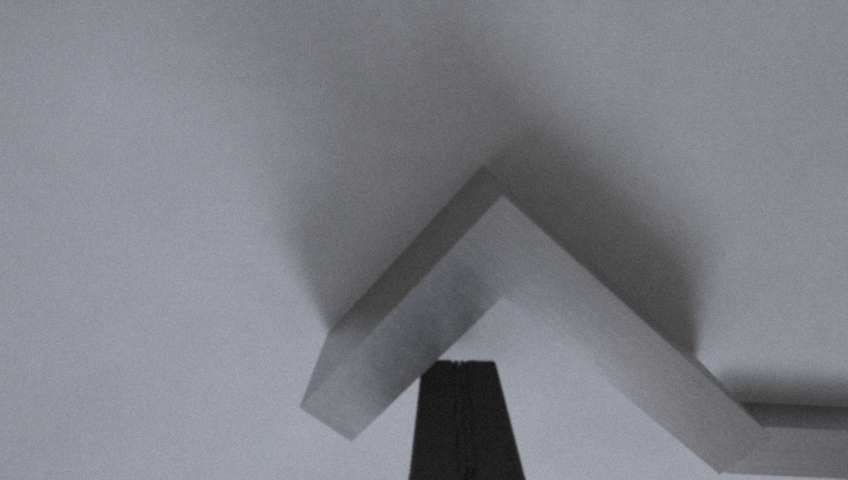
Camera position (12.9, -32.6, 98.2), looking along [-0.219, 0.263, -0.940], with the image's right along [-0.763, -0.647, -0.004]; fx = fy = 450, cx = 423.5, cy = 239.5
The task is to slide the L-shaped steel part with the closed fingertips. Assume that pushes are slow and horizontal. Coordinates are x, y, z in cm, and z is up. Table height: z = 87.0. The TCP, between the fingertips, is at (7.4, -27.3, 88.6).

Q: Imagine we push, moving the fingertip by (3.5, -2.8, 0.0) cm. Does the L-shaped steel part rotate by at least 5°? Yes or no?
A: Yes

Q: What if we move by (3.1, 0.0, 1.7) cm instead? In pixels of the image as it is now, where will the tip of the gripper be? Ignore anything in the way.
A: (350, 359)

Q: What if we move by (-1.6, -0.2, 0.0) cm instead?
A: (507, 416)

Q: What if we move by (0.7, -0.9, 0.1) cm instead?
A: (458, 352)

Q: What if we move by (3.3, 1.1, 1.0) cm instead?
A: (319, 367)
